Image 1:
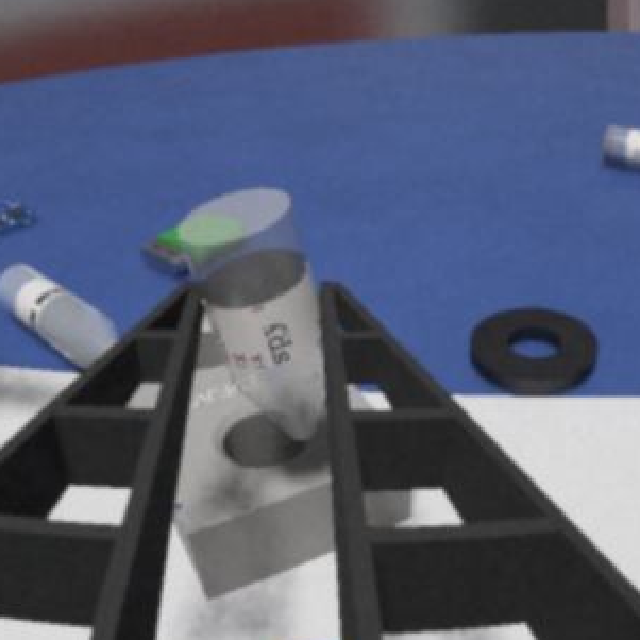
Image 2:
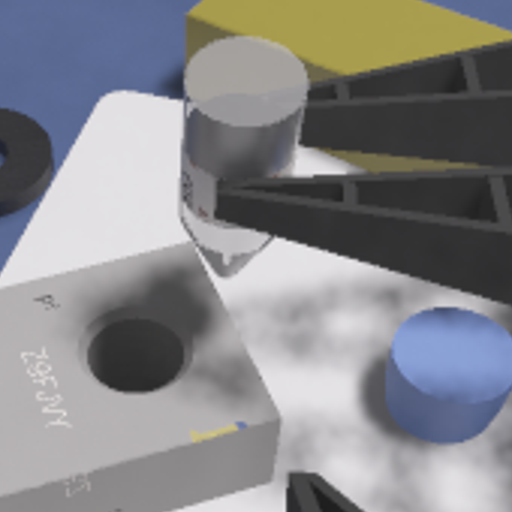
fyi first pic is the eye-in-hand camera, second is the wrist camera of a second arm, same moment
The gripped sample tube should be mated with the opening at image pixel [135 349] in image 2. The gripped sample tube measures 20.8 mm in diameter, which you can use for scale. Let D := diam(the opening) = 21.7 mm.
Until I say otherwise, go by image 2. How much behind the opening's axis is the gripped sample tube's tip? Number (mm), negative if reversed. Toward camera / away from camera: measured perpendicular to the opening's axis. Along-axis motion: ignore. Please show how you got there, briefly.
Image 2: tip at (225, 268), opening at (135, 349)
Image 1: tip at (303, 431), opening at (264, 432)
Let g be the gap along the axis, d the offset away from image 2's camera, and s the offset to the right in image 2
s ≈ 19.2 mm
In image 2 it looks 16.3 mm out along the axis: 0.65 g + 0.76 d - 0.05 s = 16.3
In image 1 it looks 8.3 mm across the axis (right is positive): 1.0 d - 0.08 s = 8.3
Solving: g = 15.1 mm, d = 9.8 mm
Final answer: 9.8

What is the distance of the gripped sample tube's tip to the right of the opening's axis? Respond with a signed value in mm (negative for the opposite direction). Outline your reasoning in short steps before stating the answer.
Tip at (225, 268), opening at (135, 349)
Gap along the axis ≈ 15.1 mm
Pushed straight in, it lands at (222, 316)
Its miss has a component of 86.3 px to the right
Scale that way ≈ 4.5 px/mm
Offset = 86.3 / 4.5 = 19.2 mm
Final answer: 19.2

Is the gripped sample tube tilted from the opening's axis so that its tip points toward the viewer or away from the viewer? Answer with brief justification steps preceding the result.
Tip at (225, 268)
50 mm back along its center line: (245, 90)
If it were straight, that would be at (239, 62)
The difference has a component of 25.3 px toward the viewer
At about 3.57 px/mm, that's 25.3 / 3.57 = 7.1 mm
Its back end leans asin(7.1 / 50) = 8° that way, so its tip points away from the viewer
Final answer: Away
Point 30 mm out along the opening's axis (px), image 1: (247, 331)
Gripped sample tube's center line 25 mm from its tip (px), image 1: (273, 338)
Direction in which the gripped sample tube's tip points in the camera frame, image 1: [0.25, 0.85, 0.46]
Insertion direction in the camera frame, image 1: [0.11, 0.89, 0.45]
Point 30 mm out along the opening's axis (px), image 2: (132, 249)
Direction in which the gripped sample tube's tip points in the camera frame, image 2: [0.01, 0.46, 0.89]
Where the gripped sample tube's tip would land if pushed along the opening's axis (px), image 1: (310, 481)

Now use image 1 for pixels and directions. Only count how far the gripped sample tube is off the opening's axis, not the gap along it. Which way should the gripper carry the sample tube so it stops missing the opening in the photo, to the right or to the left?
It should carry it to the left.

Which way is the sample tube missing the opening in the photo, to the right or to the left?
It's missing it to the right.
